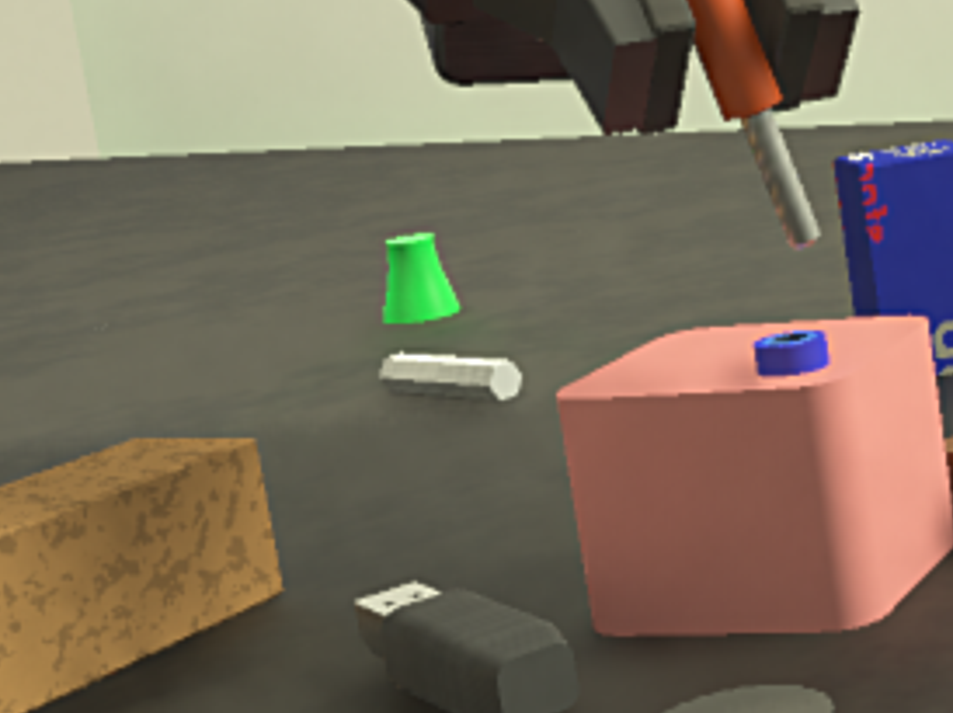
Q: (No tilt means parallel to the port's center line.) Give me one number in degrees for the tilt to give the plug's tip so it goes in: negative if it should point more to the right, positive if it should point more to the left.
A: +13°
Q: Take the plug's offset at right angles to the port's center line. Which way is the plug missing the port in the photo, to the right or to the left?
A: It's missing it to the right.
